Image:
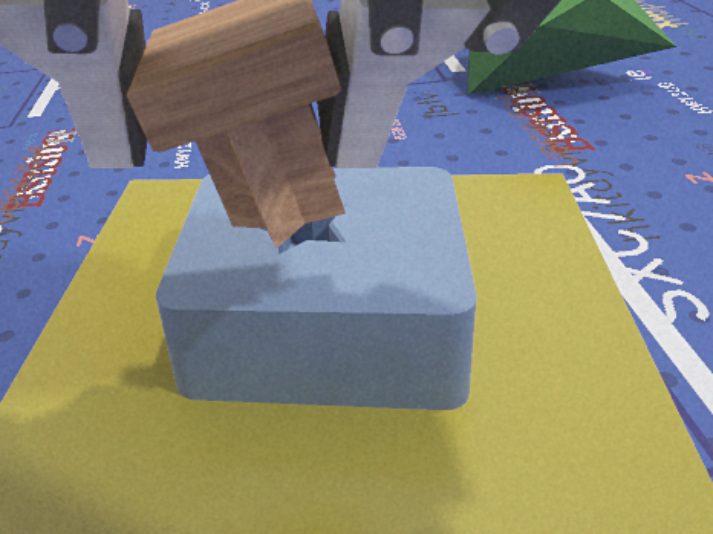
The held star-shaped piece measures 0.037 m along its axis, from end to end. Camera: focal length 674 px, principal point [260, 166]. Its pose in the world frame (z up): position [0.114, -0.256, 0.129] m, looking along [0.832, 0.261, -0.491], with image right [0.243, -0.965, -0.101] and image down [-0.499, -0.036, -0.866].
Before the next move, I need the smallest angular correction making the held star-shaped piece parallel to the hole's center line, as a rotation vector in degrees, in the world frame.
[13, 2, 0]
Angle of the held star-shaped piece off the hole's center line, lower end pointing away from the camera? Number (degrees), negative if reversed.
-1.3
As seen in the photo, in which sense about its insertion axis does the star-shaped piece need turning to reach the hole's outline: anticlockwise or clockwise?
clockwise
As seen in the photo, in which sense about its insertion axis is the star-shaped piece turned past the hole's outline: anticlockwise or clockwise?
anticlockwise
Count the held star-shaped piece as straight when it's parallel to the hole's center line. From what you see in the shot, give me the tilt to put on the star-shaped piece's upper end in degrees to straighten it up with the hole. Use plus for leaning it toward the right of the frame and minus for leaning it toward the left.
13.3°
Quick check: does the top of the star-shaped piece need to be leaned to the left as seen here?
No.
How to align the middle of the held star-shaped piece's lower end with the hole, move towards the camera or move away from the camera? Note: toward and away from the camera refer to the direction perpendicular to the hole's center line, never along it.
Away
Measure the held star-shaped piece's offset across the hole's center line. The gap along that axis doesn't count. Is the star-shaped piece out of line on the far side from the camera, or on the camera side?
On the camera side, 33.4 mm.
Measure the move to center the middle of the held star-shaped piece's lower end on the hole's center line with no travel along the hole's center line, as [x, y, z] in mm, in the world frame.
[32.8, 6.8, 0.0]
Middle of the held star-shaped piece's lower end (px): [291, 208]
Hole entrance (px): [300, 221]
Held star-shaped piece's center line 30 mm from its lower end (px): [237, 67]
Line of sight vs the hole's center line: 55.6 degrees
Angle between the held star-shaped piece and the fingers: 27.6 degrees
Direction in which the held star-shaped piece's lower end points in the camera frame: [0.33, 0.83, 0.45]
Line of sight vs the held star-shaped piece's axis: 59.2 degrees
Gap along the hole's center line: 26.0 mm
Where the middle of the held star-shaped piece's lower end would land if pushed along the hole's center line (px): [301, 312]
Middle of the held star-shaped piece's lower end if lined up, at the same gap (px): [292, 130]
